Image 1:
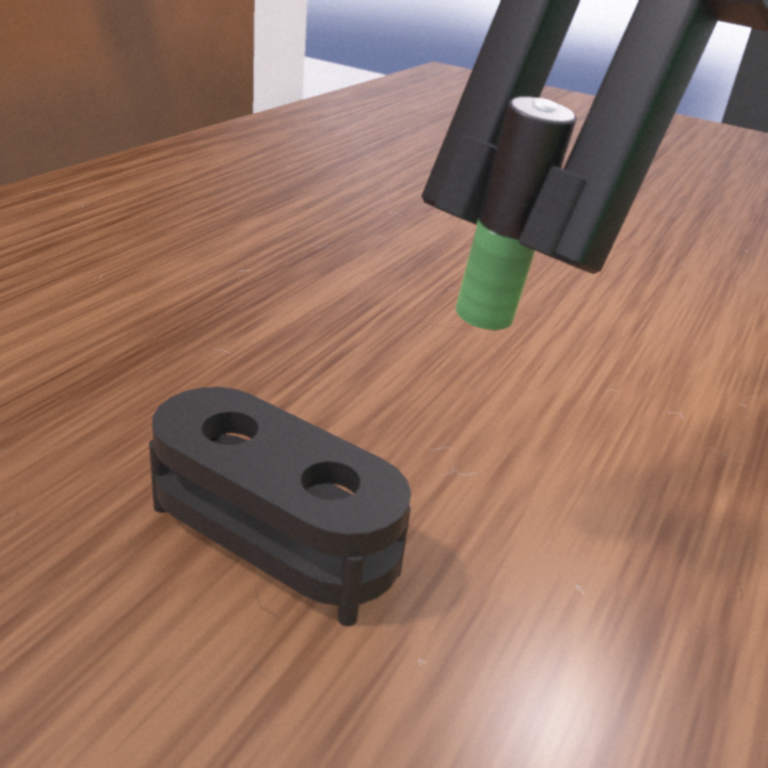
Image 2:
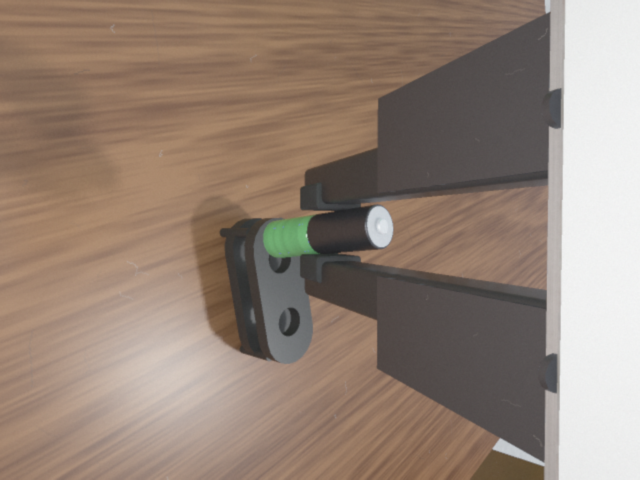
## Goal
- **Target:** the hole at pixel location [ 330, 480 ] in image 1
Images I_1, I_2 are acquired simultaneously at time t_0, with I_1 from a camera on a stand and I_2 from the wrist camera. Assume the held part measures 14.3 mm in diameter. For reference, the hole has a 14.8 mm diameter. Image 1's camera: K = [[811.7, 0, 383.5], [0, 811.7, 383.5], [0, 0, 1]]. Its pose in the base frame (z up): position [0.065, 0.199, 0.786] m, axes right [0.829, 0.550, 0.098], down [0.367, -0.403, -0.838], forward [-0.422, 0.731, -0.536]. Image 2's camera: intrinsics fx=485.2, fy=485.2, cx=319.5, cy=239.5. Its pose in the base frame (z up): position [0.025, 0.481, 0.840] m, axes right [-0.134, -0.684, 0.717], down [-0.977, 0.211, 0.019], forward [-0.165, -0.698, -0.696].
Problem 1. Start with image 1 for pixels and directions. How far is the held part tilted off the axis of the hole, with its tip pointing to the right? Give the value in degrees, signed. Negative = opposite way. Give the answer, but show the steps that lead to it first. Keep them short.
Tip at [483, 315]
50 mm back along its center line: [543, 108]
If it were straight, that would be at [523, 101]
The difference has a component of 19.2 px to the right
At about 4.88 px/mm, that's 19.2 / 4.88 = 3.9 mm
Its rear end leans asin(3.9 / 50) = 4° that way, so its tip points to the left
=> -4

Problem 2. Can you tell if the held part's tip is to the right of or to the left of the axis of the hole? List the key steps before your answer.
Tip at [483, 315], hole at [330, 480]
Gap along the axis ≈ 39.7 mm
Pushed straight in, it lands at [459, 446]
Its miss has a component of 122.9 px to the right
Scale that way ≈ 3.91 px/mm
Offset = 122.9 / 3.91 = 31.4 mm
=> Right

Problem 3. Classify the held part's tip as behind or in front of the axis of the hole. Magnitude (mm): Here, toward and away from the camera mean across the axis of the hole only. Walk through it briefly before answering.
Image 1: tip at [483, 315], hole at [330, 480]
Image 2: tip at [277, 239], hole at [280, 258]
Let g be the gap along the axis, d the offset away from image 1's camera, and s the offset to the right in image 1
s ≈ 31.4 mm
In image 1 it looks 42.0 mm out along the axis: 0.77 g + 0.63 d - 0.06 s = 42.0
In image 2 it looks -1.7 mm out along the axis: 0.66 g - 0.53 d - 0.53 s = -1.7
Solving: g = 39.7 mm, d = 21.2 mm
=> Behind, 21.2 mm

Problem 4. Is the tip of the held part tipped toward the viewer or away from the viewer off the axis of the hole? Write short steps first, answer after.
Tip at [483, 315]
50 mm back along its center line: [543, 108]
If it were straight, that would be at [523, 101]
The difference has a component of 3.5 px toward the viewer
At about 1.19 px/mm, that's 3.5 / 1.19 = 2.9 mm
Its rear end leans asin(2.9 / 50) = 3° that way, so its tip points away from the viewer
=> Away
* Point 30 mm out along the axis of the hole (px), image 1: [339, 377]
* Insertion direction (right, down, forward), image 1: [-0.10, 0.84, 0.54]
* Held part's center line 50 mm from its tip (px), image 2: [380, 226]
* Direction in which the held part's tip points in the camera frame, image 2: [-0.71, 0.08, 0.70]
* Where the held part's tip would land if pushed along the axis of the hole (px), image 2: [218, 237]

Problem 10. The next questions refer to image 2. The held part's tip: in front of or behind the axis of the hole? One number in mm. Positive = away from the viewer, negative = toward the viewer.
-36.9

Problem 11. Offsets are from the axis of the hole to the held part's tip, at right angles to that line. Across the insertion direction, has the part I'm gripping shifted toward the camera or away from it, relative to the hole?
It has shifted toward the camera.
